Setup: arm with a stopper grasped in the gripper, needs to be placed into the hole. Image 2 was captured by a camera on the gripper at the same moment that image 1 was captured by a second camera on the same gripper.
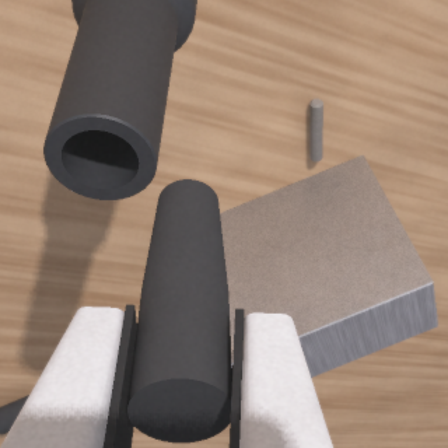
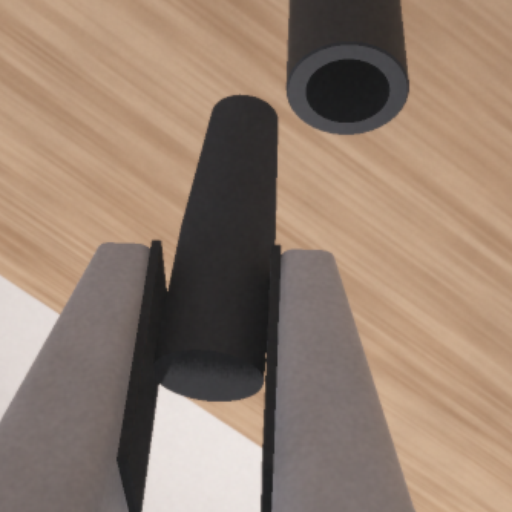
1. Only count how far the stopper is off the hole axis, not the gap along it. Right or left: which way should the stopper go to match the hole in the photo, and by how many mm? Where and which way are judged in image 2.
Right, 16 mm

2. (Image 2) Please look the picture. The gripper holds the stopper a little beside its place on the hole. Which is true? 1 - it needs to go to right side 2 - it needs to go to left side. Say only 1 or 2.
1

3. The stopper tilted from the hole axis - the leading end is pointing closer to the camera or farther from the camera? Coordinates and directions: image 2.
closer

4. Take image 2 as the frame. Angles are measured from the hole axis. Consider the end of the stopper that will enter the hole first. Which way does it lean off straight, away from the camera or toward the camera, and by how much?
Toward the camera, 4.5°

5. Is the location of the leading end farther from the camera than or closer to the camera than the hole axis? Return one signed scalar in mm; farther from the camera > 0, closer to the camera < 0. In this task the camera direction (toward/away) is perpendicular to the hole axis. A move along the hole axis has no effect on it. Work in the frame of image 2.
-2

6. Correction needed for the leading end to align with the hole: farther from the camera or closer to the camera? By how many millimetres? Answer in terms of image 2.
2 mm farther

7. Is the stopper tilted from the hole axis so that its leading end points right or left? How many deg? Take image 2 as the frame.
3.1 degrees right

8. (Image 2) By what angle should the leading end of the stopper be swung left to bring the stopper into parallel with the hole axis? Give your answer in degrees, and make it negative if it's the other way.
3.1

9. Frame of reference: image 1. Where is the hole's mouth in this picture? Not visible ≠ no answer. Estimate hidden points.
[100, 160]

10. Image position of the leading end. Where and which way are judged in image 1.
[188, 203]

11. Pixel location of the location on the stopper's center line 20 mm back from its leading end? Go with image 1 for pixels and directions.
[185, 283]

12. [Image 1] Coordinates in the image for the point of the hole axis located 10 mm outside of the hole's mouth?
[91, 198]

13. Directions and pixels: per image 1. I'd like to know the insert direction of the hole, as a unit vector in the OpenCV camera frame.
[0.02, -0.74, 0.68]

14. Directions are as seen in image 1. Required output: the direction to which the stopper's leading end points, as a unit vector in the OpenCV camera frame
[-0.04, -0.68, 0.73]

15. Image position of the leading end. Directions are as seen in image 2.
[244, 118]

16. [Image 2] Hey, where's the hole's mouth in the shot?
[347, 92]

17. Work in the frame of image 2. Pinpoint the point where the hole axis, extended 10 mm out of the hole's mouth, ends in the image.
[349, 134]

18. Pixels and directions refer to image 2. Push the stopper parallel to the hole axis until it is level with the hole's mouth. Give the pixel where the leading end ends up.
[247, 81]

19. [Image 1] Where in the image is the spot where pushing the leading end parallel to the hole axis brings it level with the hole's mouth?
[192, 170]

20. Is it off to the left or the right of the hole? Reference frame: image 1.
right

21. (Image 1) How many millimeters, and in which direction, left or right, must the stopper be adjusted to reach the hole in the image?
16 mm, left
